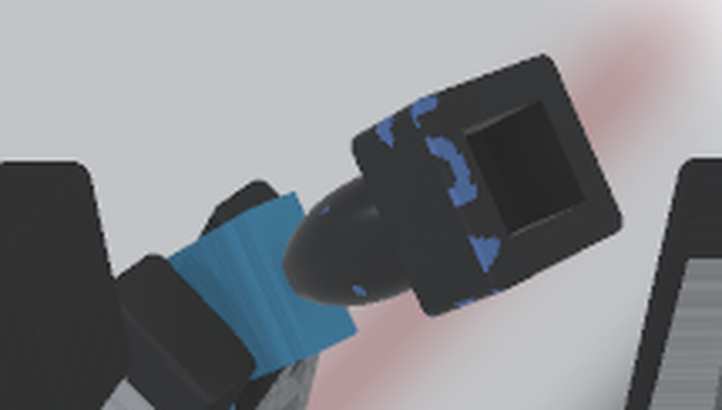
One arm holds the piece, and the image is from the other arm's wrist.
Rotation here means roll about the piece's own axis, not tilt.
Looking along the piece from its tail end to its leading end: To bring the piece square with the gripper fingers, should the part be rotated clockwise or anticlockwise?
Clockwise

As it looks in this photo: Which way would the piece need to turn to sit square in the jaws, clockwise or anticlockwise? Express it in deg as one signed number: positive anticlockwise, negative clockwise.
+11
